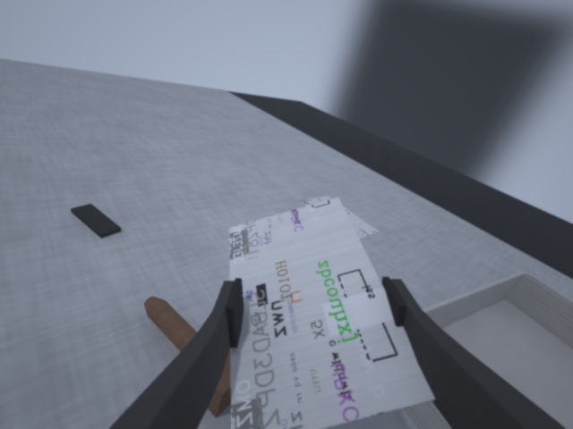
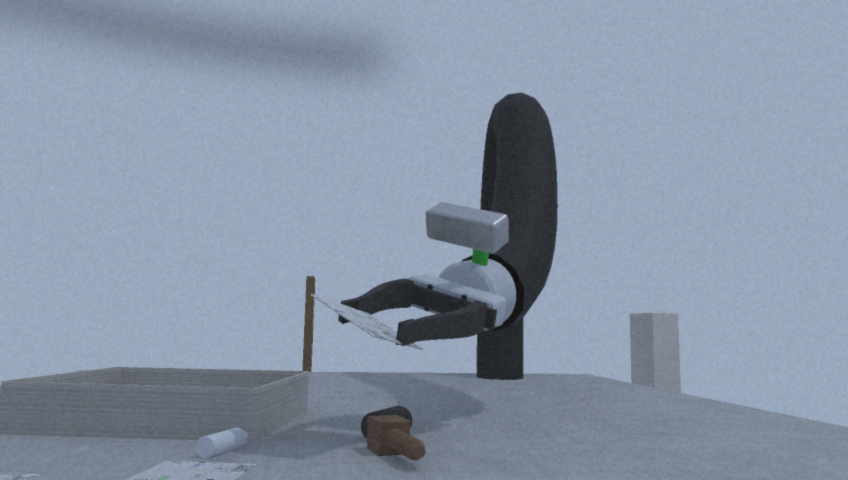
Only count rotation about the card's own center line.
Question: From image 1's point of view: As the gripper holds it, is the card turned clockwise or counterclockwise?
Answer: Counterclockwise
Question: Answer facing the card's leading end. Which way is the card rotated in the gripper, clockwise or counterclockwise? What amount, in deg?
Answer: Clockwise, 12°
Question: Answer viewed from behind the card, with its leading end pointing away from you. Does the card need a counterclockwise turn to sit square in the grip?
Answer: No
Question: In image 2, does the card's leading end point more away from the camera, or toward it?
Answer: Toward
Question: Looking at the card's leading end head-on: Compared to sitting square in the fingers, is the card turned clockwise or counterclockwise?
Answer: Clockwise
